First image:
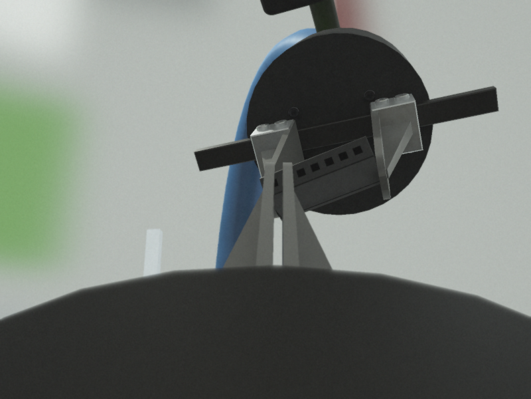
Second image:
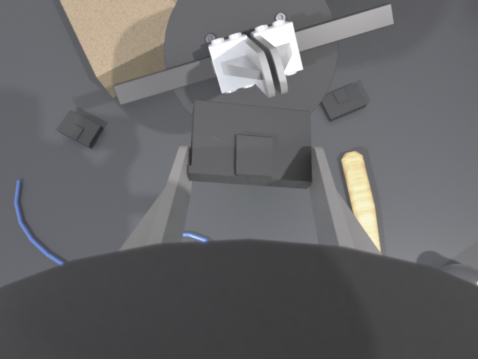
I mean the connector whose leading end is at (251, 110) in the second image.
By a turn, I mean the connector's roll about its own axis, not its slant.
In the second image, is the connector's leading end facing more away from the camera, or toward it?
away
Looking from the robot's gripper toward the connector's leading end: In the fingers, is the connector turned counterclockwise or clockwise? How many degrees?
clockwise, 12°
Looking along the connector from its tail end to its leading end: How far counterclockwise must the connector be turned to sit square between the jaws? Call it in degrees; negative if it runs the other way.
12
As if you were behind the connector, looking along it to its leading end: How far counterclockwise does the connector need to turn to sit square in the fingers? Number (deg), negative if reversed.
12
